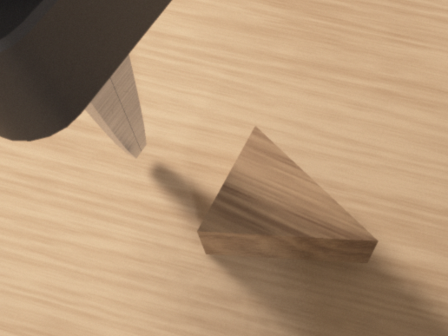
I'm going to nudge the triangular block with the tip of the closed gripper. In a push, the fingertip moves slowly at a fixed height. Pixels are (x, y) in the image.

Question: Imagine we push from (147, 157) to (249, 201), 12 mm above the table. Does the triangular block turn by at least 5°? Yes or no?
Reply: No

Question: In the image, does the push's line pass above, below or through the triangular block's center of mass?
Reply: Through it

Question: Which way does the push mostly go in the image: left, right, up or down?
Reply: right
